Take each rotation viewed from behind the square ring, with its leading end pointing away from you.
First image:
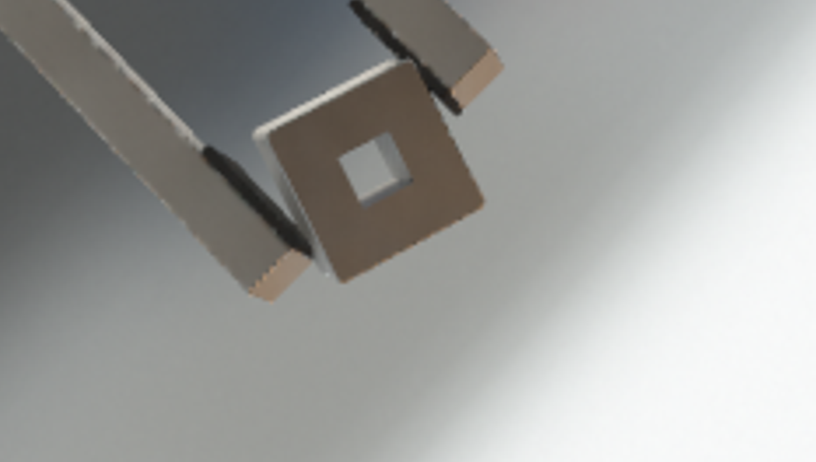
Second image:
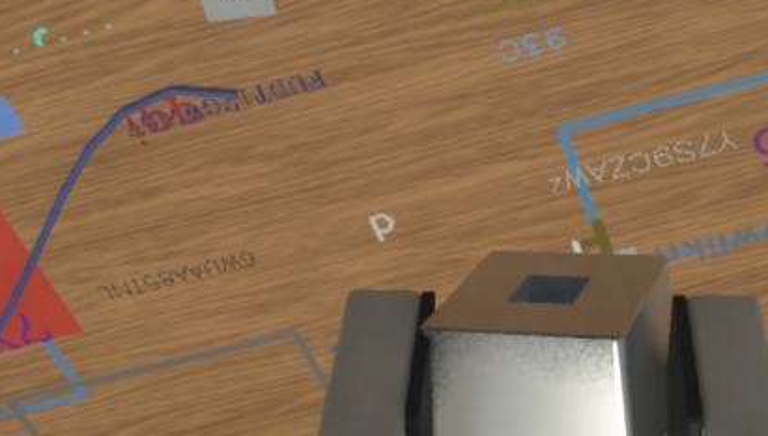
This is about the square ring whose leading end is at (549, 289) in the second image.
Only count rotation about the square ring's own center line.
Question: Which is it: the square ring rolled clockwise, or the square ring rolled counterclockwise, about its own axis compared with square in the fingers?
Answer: Counterclockwise
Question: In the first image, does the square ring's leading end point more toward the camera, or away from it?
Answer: Toward
